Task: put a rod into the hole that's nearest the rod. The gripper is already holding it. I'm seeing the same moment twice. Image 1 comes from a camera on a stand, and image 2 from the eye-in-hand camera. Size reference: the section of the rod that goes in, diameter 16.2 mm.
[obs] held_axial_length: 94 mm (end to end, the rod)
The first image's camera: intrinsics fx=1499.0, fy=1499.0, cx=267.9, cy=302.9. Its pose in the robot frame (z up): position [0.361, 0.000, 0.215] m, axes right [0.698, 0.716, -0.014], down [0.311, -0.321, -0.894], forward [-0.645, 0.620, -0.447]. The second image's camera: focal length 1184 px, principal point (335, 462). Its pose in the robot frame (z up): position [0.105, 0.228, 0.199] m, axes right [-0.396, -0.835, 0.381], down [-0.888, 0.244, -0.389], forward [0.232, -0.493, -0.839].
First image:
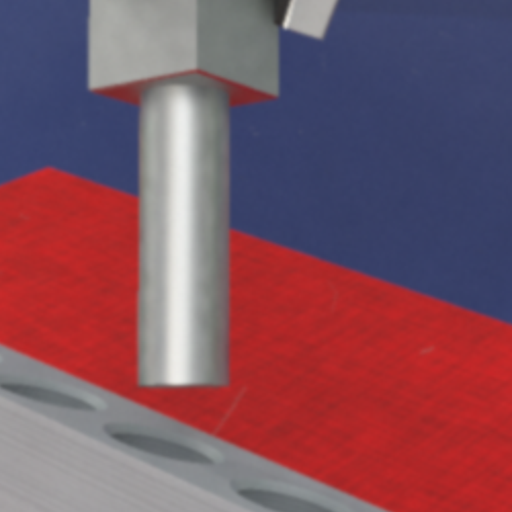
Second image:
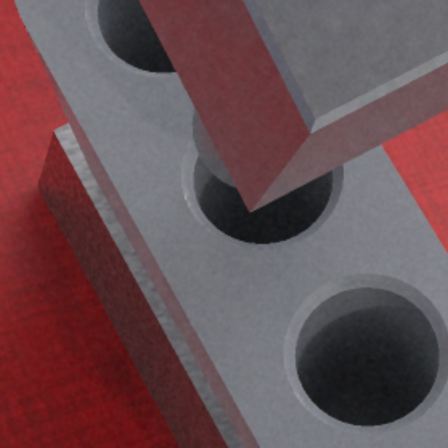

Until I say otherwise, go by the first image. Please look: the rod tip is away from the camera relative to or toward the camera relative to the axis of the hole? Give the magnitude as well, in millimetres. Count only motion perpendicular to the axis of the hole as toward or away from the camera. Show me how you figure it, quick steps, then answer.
The first image: tip at (183, 386), hole at (164, 442)
The second image: tip at (254, 128), hole at (262, 173)
Let g be the gap along the axis, d the offset away from the first image's camera, and s the offset to the right in the first image
s ≈ 0.8 mm
In the first image it looks 10.6 mm out along the axis: 0.98 g + 0.21 d = 10.6
In the second image it looks 5.8 mm out along the axis: 0.43 g - 0.77 d + 0.47 s = 5.8
Solving: g = 11.0 mm, d = -0.9 mm
Answer: toward, 0.9 mm
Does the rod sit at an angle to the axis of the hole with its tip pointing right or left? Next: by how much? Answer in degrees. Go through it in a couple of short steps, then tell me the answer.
Tip at (183, 386)
50 mm back along its center line: (184, 110)
If it were straight, that would be at (257, 113)
The difference has a component of 72.6 px left
At about 5.63 px/mm, that's 72.6 / 5.63 = 12.9 mm
Its rear end leans asin(12.9 / 50) = 15° that way, so its tip points right
Answer: right, 15°
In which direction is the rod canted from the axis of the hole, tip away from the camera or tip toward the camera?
toward
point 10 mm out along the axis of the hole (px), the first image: (178, 389)
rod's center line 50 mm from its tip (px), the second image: (303, 28)
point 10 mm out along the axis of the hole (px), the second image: (257, 139)
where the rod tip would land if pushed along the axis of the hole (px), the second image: (260, 165)
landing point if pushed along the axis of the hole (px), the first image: (168, 444)
